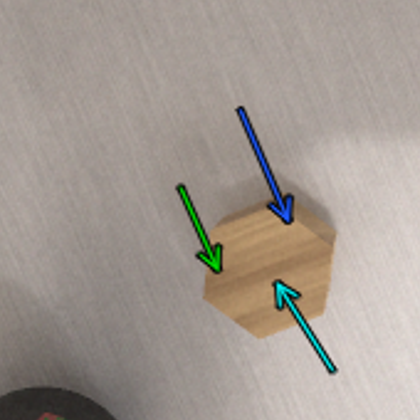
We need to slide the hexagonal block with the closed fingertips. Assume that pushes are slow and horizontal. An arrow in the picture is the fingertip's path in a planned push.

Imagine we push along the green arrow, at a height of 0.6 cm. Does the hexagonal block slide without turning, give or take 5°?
No
